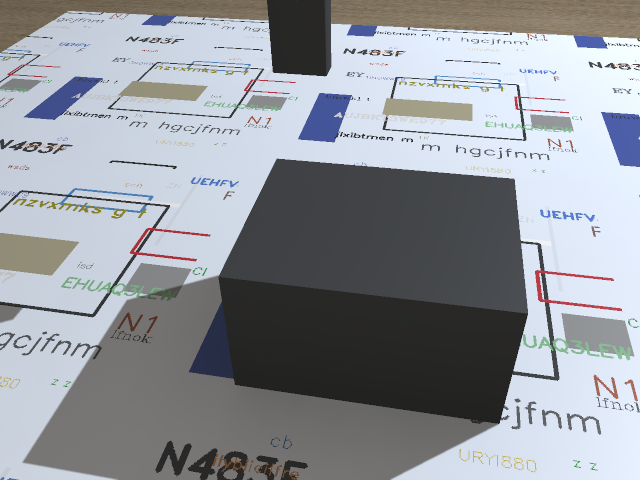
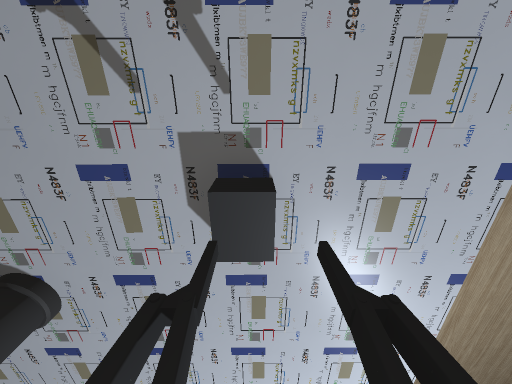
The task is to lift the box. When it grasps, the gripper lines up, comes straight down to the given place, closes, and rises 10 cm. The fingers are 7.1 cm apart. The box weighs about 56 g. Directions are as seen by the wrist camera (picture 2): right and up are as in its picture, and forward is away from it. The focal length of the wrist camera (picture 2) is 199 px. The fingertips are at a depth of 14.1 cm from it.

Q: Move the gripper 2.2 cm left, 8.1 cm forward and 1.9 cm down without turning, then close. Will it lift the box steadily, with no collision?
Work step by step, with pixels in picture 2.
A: Open fingertips: (212, 244) and (275, 244)
Their height above the table: 2.8 cm
Way in: clear.
The fingers overlap it by 1.6 cm from their tips.
Width at the pads: 6.2 cm
Once gripped, the pads press on it head-on.
Weight: about 56 g
Center of mass: (244, 218), 2.9 cm horizontally from the middle of where it's gripped
The pads can hold that.
Answer: Yes.
